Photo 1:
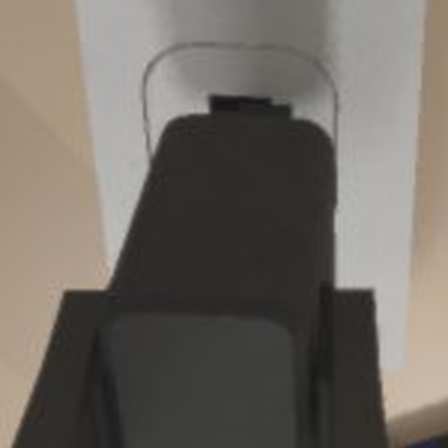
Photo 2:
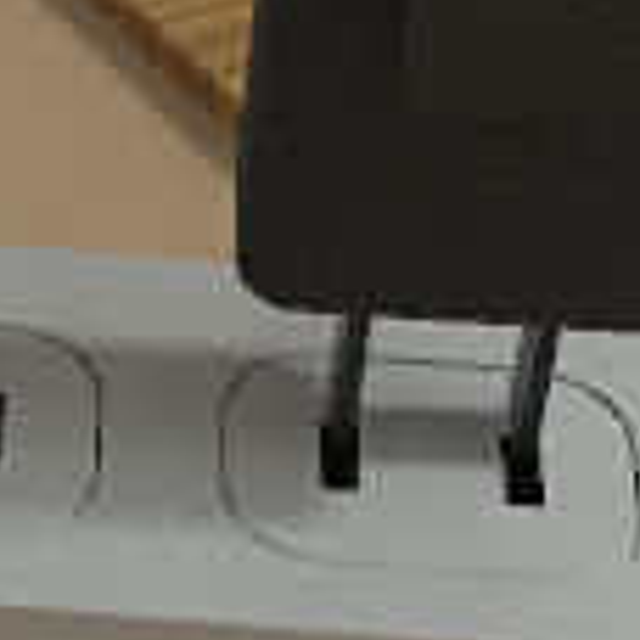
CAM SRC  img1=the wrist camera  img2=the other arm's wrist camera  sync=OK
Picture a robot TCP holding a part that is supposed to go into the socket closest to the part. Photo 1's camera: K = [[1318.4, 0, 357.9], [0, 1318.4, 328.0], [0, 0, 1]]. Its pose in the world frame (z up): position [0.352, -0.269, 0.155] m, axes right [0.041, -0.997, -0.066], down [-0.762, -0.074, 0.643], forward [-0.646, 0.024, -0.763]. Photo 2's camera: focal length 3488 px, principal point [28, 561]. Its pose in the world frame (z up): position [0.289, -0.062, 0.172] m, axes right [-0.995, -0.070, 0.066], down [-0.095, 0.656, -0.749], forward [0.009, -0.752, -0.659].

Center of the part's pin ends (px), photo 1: [269, 154]
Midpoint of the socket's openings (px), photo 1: [241, 151]
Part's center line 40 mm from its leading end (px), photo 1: [221, 372]
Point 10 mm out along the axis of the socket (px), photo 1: [230, 198]
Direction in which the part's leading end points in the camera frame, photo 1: [0.06, -0.64, 0.77]
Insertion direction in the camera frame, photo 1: [0.07, -0.64, 0.76]
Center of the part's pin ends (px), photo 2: [429, 429]
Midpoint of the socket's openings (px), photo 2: [430, 463]
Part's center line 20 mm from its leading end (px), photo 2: [469, 194]
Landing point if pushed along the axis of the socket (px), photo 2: [429, 432]
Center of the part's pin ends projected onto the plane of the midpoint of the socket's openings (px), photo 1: [269, 153]

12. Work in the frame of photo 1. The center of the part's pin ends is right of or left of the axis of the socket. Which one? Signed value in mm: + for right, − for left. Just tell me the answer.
3.3

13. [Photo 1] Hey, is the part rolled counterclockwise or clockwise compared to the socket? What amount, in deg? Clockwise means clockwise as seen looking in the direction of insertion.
Counterclockwise, 1°

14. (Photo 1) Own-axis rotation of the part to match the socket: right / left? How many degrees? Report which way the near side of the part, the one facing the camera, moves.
Right, 1°

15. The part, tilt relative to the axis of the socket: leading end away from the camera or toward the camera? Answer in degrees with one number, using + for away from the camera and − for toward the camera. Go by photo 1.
1

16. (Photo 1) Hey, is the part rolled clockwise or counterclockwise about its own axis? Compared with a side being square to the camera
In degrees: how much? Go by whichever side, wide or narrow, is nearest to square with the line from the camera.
Counterclockwise, 13°
